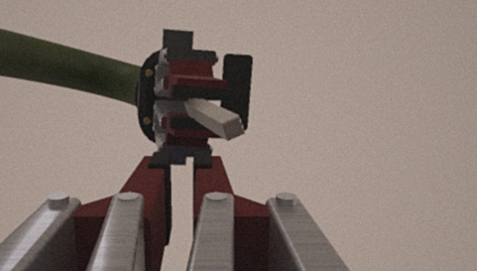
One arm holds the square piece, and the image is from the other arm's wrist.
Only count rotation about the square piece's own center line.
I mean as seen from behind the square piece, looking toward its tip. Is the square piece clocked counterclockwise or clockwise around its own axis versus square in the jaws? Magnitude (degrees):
clockwise, 26°
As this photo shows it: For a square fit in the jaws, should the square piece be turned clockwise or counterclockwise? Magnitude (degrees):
clockwise, 26°
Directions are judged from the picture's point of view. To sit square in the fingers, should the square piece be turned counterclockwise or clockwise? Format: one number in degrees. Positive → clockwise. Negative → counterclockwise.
26
